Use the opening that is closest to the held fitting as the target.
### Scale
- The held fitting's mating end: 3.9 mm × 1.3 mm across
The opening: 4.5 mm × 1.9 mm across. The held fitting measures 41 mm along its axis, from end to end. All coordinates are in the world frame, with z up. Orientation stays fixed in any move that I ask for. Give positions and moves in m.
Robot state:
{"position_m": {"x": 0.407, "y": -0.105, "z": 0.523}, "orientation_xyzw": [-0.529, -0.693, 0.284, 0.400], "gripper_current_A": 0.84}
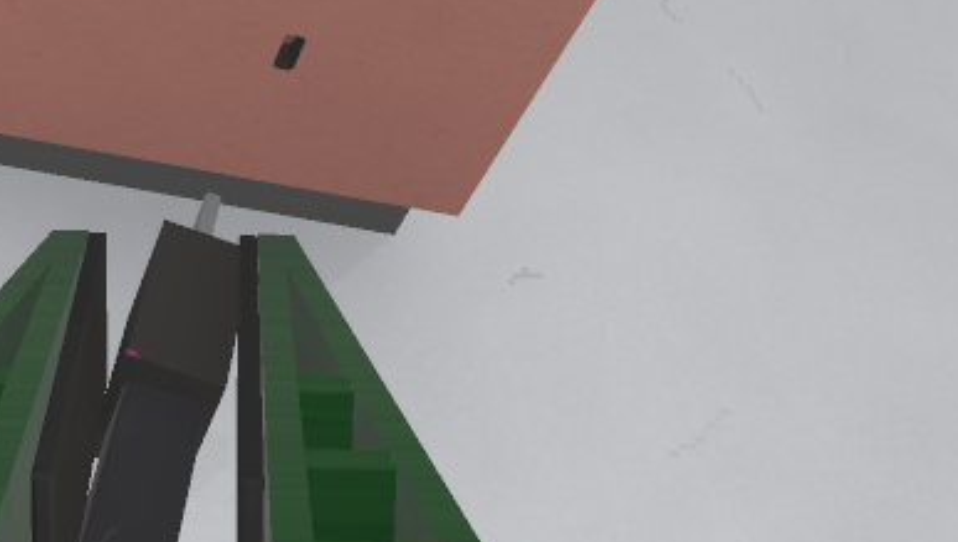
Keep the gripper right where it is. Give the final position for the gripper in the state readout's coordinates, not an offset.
{"x": 0.407, "y": -0.105, "z": 0.523}
